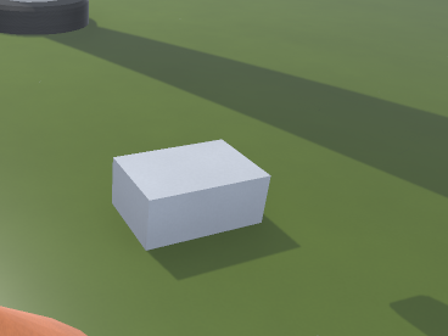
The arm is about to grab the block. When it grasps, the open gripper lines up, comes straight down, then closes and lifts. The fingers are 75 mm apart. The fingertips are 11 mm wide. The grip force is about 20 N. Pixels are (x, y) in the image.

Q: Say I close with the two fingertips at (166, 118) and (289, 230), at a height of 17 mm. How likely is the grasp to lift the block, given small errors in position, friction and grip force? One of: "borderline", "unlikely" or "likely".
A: borderline
